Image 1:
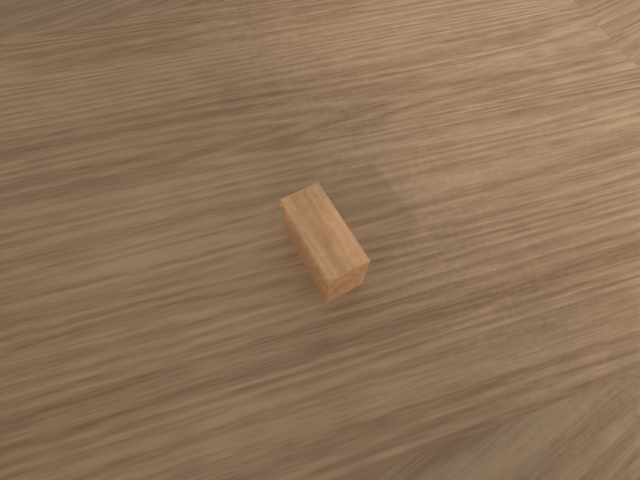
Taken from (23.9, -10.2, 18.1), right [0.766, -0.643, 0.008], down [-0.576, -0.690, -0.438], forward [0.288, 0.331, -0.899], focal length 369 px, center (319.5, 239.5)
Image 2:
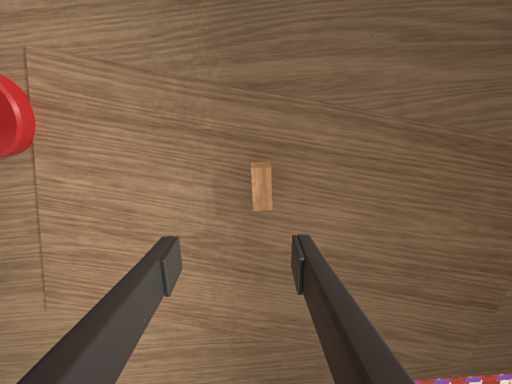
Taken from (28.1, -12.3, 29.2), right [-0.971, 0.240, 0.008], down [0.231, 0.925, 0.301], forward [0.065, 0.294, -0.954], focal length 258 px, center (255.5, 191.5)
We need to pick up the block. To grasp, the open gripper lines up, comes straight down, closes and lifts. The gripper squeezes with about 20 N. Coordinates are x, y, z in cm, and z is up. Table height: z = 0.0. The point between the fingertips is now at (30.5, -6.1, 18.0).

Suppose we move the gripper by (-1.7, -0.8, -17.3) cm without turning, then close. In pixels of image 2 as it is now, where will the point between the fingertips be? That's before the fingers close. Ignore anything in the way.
(259, 161)

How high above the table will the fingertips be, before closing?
0.7 cm

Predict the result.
It's held firmly, and lifts cleanly.

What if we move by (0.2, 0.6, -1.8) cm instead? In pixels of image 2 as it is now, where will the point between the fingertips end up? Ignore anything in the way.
(238, 246)

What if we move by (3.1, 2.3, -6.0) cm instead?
(210, 245)

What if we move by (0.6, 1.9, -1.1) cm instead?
(235, 273)

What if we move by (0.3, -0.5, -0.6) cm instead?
(229, 238)

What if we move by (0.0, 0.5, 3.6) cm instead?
(233, 314)

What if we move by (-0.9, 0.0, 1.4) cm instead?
(254, 263)

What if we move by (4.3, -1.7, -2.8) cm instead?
(160, 217)

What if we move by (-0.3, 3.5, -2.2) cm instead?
(257, 281)
